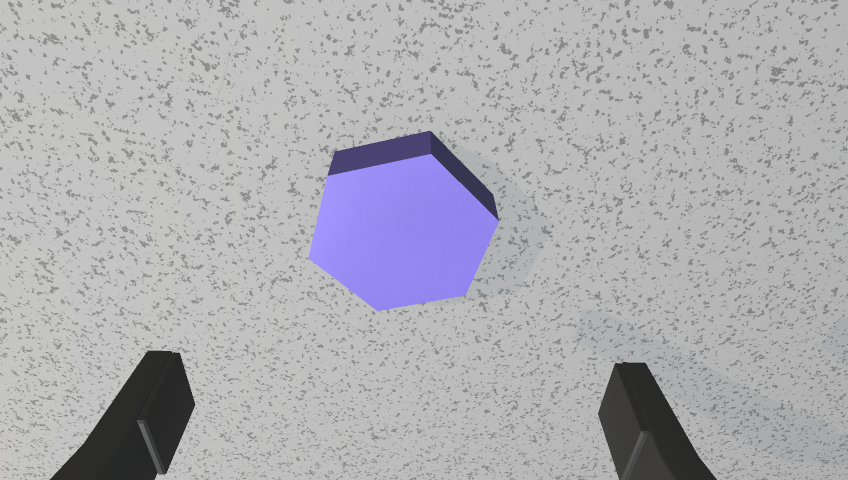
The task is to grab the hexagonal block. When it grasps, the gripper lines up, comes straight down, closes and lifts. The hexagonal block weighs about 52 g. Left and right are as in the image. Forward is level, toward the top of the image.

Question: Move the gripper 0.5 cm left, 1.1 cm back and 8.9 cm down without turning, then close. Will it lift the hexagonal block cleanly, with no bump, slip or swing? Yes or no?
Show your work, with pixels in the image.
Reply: Open fingertips: (268, 211) and (518, 219)
Their height above the table: 0.6 cm
Way in: clear.
The fingers overlap it by 1.3 cm from their tips.
Width at the pads: 6.4 cm
Once gripped, the pads press on it about 5° from head-on.
Weight: about 52 g
Center of mass: (402, 225), 0.3 cm horizontally from the middle of where it's gripped
The pads can hold that.
Answer: Yes
